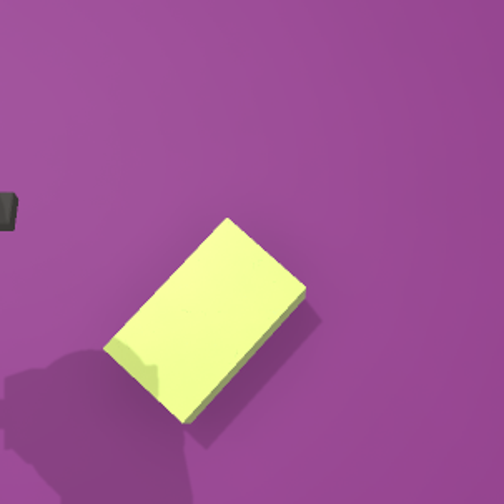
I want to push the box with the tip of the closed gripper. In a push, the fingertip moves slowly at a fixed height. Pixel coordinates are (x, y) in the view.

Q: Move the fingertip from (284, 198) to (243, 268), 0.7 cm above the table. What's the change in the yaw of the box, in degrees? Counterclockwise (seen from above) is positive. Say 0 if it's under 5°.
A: 0
